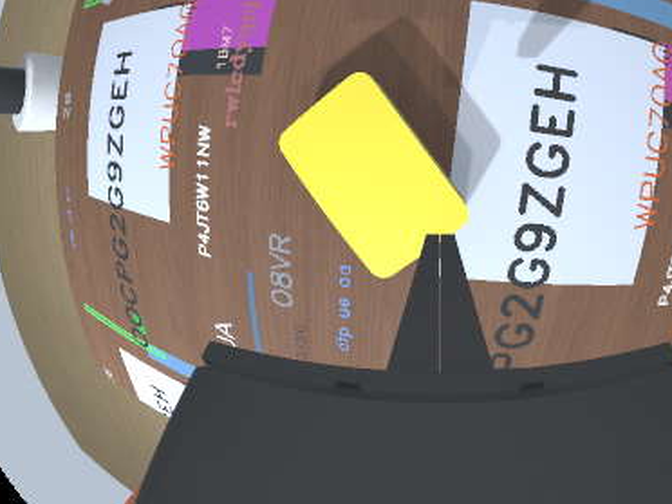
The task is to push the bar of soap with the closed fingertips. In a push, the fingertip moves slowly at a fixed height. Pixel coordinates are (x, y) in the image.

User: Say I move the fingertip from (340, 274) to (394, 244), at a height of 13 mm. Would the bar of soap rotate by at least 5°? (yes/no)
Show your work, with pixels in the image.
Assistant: In the image, it goes mostly right.
The center of mass is at (374, 175).
The push's line passes below the center of mass.
Pushing right, below the center of mass, turns it counterclockwise.
Answer: yes
